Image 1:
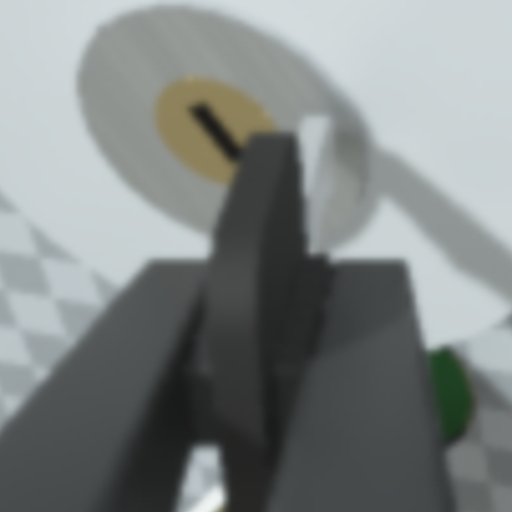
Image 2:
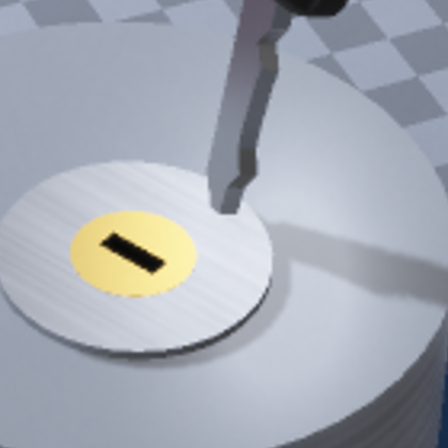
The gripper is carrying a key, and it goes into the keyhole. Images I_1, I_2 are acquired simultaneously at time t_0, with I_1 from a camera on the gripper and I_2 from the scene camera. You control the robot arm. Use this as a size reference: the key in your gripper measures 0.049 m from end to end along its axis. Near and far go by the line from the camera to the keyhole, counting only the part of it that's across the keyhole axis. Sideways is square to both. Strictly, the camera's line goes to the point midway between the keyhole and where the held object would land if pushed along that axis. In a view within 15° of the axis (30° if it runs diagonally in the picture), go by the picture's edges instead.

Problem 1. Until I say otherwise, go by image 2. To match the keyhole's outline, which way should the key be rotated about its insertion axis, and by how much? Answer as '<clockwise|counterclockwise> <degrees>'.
counterclockwise 30

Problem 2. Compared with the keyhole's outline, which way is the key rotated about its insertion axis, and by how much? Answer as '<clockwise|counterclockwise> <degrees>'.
clockwise 30

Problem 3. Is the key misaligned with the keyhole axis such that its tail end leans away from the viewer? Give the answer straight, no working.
Yes

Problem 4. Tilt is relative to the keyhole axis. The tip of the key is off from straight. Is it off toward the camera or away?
toward

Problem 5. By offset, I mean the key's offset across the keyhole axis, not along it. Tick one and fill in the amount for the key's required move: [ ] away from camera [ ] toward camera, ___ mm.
Toward camera, 6.4 mm

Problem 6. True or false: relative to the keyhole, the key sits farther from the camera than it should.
True
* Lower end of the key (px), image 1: [322, 137]
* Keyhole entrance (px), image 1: [218, 133]
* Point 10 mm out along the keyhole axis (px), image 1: [170, 204]
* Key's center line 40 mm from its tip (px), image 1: [259, 370]
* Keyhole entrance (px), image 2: [133, 253]
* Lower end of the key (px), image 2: [223, 210]
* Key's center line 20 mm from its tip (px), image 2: [264, 23]
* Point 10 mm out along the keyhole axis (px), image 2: [136, 177]
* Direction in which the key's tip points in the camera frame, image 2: [-0.20, 0.95, 0.24]
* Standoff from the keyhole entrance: 0.7 mm
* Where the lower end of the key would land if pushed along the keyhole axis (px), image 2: [223, 215]
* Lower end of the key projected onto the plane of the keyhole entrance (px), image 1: [325, 132]
